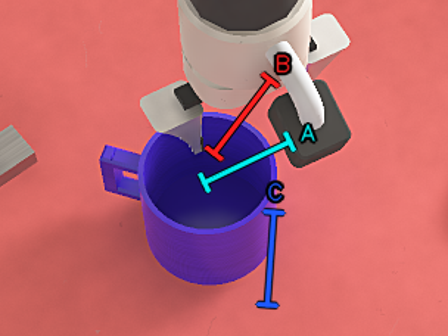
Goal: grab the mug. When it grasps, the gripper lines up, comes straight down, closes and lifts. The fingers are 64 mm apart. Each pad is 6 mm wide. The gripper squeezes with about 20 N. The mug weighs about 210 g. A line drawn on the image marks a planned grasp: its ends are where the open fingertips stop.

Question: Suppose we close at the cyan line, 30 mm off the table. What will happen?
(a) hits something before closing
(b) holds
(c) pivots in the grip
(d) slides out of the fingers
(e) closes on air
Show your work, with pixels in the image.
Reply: Open fingertips: [204, 182] and [289, 141]
Way in: clear.
The fingers overlap it by 46 mm from their tips.
Width at the pads: 6 mm
Once gripped, the pads press on it head-on.
Weight: about 210 g
Center of mass: [201, 202], 44 mm horizontally from the middle of where it's gripped
The pads can hold that.
Answer: b
